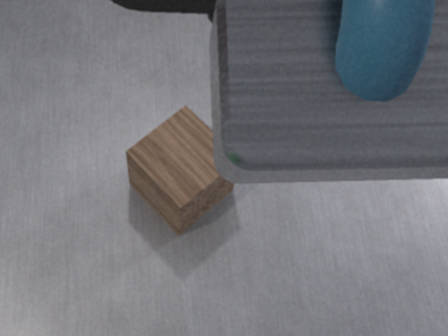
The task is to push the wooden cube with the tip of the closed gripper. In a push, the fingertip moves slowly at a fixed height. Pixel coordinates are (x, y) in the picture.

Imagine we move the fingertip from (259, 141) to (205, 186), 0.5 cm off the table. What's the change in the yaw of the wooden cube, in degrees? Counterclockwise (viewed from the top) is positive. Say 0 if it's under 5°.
-11
